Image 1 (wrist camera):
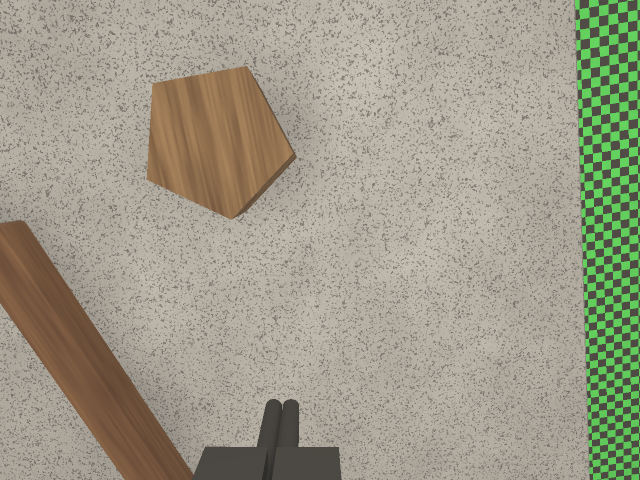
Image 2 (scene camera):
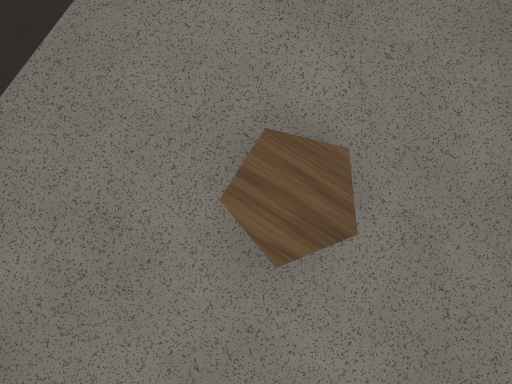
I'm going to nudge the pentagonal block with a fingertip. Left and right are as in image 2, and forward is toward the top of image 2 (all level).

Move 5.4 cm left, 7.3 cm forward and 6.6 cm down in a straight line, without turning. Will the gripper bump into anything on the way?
No.
